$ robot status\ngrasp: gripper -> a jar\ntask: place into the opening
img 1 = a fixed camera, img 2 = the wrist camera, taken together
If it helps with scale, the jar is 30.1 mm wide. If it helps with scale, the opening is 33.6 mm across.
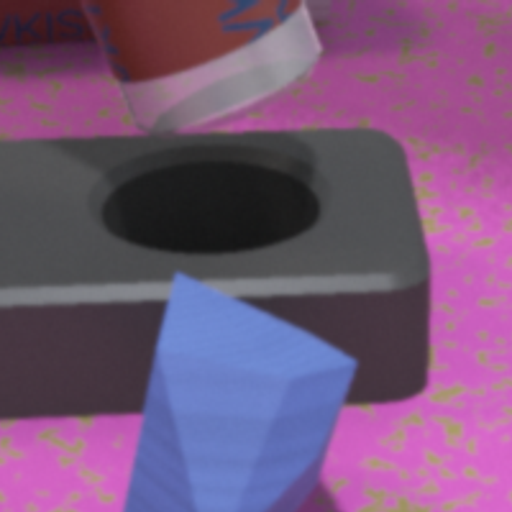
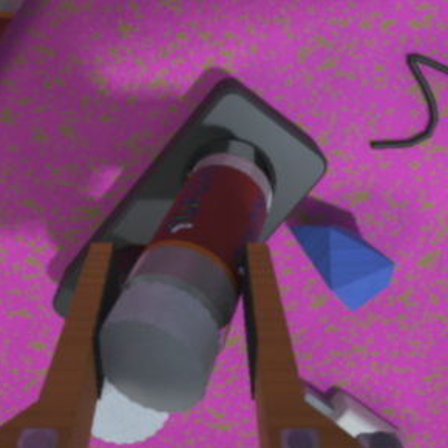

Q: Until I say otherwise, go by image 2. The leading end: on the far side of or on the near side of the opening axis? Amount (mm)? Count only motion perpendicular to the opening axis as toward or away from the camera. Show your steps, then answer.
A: Image 2: leading end at (231, 187), opening at (228, 183)
Image 1: leading end at (231, 97), opening at (210, 197)
Let g be the gap along the axis, d the offset away from image 2's camera, and s the offset to the right in image 2
s ≈ 1.0 mm
In image 2 it looks 1.6 mm out along the axis: 0.4 g + 0.91 d - 0.01 s = 1.6
In image 1 it looks 14.4 mm out along the axis: 0.9 g - 0.33 d - 0.29 s = 14.4
Solving: g = 14.6 mm, d = -4.7 mm
Answer: Near side, 4.7 mm

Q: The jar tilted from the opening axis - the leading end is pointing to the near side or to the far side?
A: Near side
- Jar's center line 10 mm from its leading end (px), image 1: (206, 34)
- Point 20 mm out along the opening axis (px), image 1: (204, 71)
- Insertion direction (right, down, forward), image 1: [0.00, 0.78, 0.63]
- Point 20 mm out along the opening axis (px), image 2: (232, 206)
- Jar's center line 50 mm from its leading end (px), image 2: (185, 286)
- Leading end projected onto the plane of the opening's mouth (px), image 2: (228, 171)
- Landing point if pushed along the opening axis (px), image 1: (235, 187)
